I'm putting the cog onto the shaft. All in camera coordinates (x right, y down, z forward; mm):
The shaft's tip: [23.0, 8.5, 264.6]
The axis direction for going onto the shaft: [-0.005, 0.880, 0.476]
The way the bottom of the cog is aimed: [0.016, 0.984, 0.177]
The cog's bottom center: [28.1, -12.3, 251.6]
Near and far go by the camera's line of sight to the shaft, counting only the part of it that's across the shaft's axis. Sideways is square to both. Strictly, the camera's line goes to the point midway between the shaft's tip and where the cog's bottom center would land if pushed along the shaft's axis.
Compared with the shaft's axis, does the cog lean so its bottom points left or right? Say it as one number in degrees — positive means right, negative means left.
3
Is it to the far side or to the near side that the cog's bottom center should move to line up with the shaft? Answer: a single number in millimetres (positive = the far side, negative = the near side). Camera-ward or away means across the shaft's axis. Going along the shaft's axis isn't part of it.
0.9
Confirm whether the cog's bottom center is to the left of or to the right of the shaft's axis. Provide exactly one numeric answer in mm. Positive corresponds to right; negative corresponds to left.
5.1
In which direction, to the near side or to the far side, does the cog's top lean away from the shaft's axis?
Far side
